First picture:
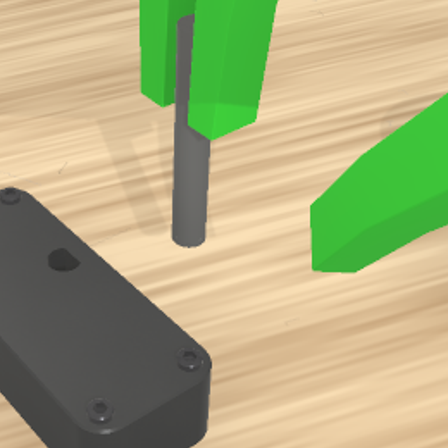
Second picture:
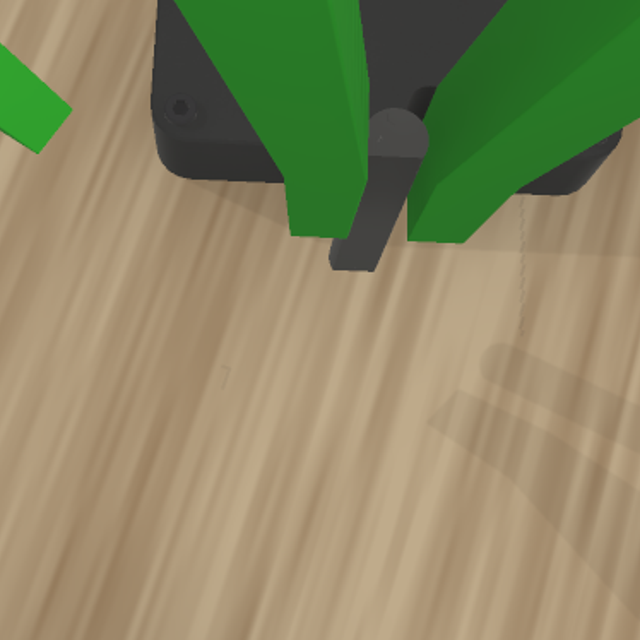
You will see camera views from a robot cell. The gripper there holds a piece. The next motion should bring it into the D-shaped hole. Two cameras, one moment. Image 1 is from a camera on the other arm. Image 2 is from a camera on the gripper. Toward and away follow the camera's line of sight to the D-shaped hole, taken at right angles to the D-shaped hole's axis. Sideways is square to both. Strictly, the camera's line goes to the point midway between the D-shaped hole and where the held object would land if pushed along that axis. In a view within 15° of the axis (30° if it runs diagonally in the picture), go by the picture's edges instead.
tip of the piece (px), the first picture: (188, 236)
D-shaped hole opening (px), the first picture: (64, 259)
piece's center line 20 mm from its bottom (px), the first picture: (191, 171)
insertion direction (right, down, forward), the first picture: [0.06, 0.77, 0.64]
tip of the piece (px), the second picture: (353, 257)
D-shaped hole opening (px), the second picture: (431, 108)
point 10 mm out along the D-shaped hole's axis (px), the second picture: (439, 87)
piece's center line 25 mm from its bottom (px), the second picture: (368, 215)
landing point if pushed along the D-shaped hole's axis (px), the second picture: (352, 259)
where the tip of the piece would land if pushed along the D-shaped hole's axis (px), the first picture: (188, 241)
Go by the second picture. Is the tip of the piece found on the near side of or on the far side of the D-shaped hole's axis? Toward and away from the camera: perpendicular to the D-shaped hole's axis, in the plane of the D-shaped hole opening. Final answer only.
near side
